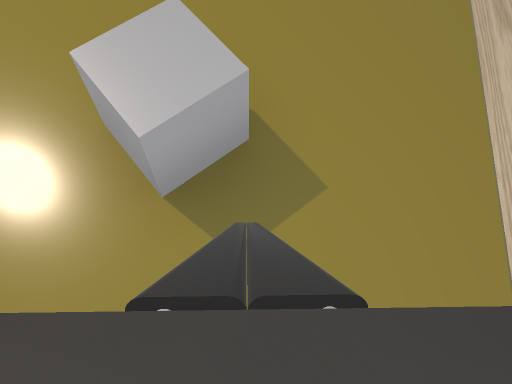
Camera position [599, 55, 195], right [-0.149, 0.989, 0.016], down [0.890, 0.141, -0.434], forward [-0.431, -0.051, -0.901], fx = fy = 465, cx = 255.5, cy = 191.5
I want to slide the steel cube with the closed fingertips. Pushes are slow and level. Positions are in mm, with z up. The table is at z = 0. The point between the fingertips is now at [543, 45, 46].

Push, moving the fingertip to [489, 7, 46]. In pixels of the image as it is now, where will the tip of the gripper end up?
[173, 89]

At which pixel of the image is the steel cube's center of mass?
[168, 100]

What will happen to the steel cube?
It slides along with almost no turn.
